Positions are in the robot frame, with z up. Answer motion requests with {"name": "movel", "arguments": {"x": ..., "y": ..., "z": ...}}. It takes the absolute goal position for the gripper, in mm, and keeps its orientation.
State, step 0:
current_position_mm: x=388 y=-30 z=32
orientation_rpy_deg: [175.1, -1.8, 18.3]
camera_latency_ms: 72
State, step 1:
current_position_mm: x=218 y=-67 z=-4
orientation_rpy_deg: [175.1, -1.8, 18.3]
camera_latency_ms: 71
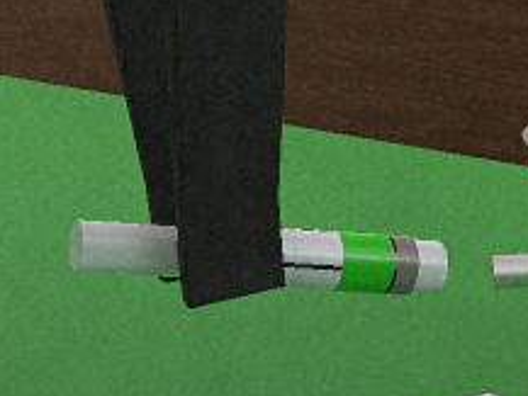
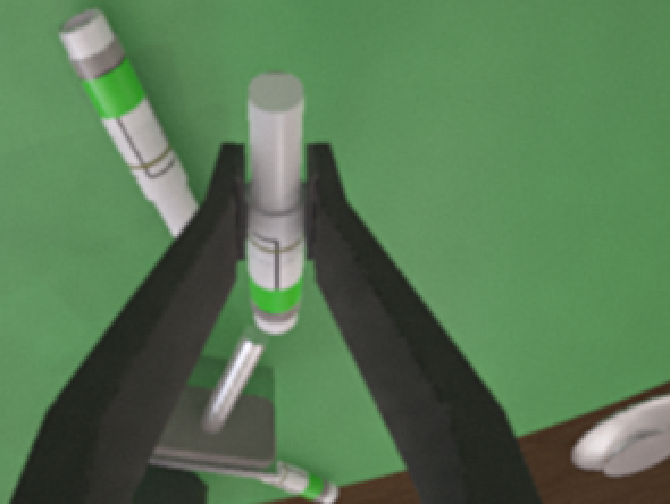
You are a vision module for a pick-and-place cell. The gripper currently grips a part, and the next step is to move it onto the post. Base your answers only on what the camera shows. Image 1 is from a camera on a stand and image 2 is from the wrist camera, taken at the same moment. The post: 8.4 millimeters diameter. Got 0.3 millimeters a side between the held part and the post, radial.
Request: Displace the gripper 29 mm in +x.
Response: {"name": "movel", "arguments": {"x": 247, "y": -67, "z": -4}}
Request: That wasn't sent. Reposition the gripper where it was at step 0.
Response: {"name": "movel", "arguments": {"x": 388, "y": -30, "z": 32}}
